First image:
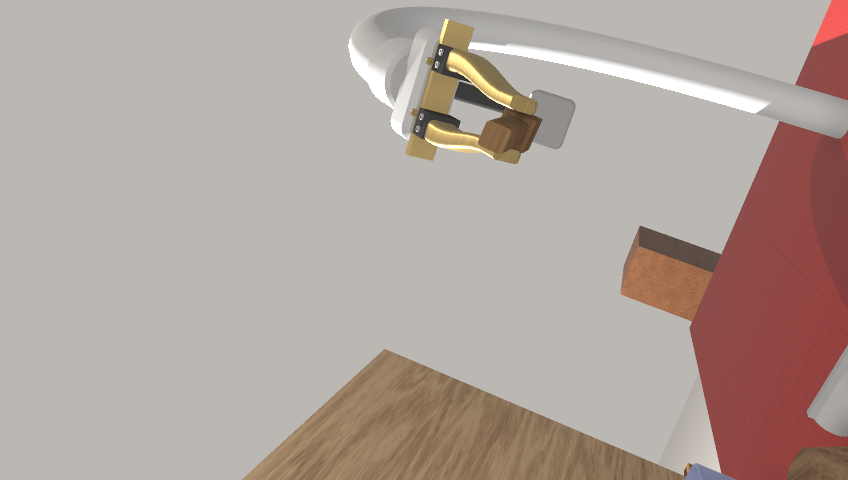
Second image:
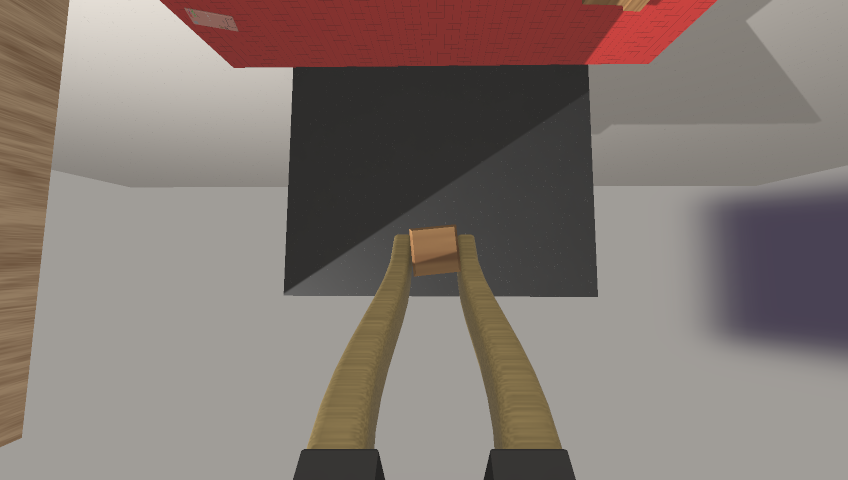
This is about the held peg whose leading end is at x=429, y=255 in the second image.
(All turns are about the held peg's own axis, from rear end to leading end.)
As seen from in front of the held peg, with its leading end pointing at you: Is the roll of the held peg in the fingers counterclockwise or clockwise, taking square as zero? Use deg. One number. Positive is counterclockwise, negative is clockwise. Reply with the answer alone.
-6
